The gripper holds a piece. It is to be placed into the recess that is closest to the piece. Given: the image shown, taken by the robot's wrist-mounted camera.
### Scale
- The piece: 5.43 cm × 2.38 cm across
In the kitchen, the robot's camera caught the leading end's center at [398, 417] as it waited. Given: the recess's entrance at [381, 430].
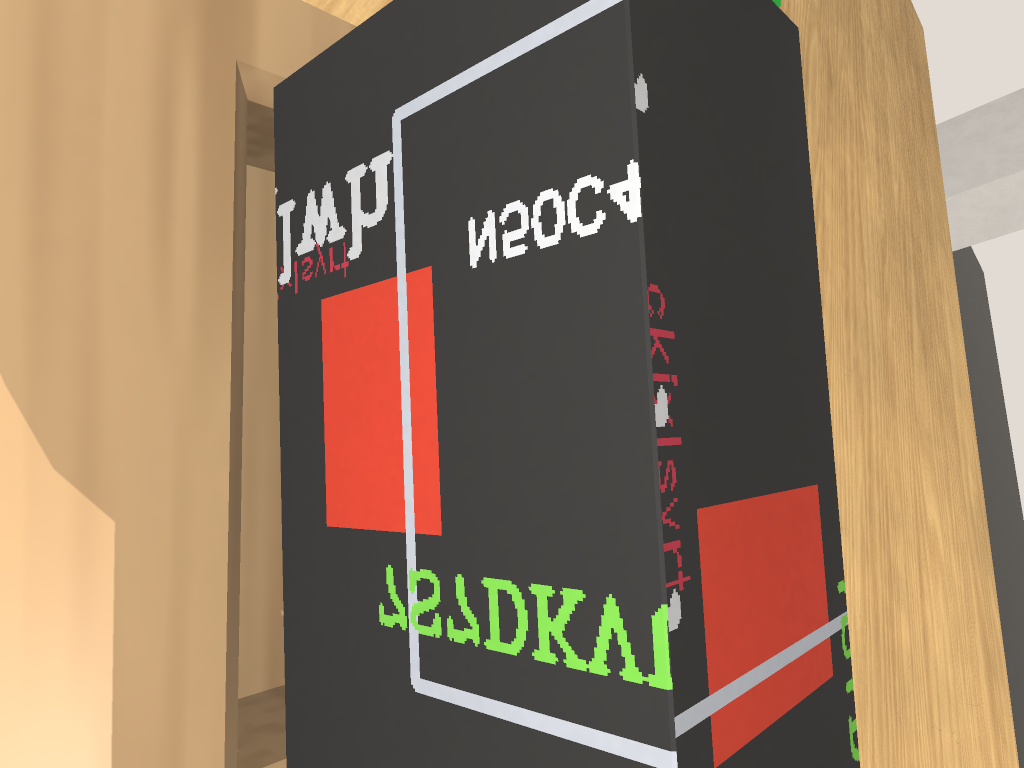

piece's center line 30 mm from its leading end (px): [696, 390]
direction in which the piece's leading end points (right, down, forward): [-0.73, 0.09, 0.67]
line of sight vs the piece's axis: 38 degrees
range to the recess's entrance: 6.7 cm
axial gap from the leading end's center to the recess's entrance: 2 mm
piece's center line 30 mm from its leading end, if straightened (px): [697, 421]
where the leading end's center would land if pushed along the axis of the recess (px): [385, 417]

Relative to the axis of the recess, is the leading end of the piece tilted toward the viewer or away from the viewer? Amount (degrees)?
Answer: 0 degrees

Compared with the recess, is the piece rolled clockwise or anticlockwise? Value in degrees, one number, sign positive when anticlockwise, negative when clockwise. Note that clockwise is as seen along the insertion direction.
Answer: 0

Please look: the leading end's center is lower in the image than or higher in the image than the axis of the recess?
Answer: higher

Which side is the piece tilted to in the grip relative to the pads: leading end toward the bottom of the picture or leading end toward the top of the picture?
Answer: down

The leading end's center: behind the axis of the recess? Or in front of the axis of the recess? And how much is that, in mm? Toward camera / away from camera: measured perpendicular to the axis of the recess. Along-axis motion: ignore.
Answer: 0 mm

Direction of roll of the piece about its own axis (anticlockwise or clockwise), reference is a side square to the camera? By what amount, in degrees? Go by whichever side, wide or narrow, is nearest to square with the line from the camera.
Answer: clockwise, 4 degrees
